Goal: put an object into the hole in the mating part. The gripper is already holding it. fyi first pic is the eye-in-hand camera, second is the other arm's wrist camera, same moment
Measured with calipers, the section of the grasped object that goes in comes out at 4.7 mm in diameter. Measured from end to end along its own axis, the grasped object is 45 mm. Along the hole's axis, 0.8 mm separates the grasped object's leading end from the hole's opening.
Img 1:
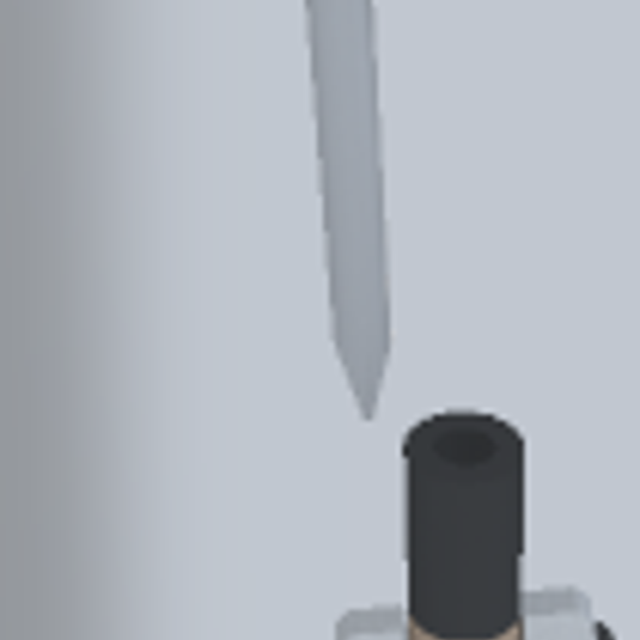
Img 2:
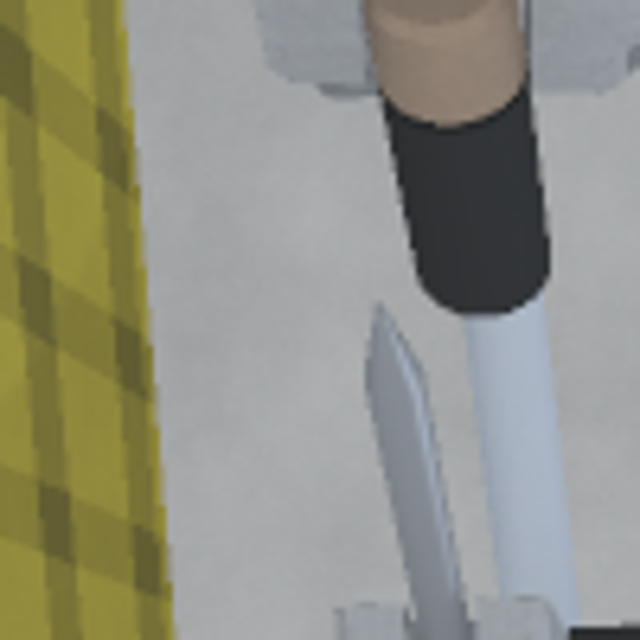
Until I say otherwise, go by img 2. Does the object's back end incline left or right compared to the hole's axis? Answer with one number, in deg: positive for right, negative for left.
-1.3
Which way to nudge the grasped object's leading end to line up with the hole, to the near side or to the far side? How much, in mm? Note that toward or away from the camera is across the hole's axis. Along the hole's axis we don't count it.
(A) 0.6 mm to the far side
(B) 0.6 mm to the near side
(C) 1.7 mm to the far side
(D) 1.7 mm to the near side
C
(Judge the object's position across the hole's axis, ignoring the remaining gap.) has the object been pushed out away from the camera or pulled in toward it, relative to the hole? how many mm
pulled in toward the camera, 1.7 mm
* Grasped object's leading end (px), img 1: [368, 419]
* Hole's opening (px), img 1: [464, 446]
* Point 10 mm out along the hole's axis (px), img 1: [464, 336]
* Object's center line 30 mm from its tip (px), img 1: [342, 43]
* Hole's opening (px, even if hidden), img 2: [483, 261]
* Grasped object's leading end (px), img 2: [380, 307]
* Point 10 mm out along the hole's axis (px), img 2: [499, 359]
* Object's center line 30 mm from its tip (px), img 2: [432, 568]
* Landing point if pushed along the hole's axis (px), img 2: [378, 298]
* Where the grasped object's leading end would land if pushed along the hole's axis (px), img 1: [368, 427]
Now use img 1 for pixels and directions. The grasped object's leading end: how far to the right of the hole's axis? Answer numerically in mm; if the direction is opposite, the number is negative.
-8.0
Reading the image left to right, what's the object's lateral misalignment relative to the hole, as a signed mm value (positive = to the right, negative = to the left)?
-8.0 mm
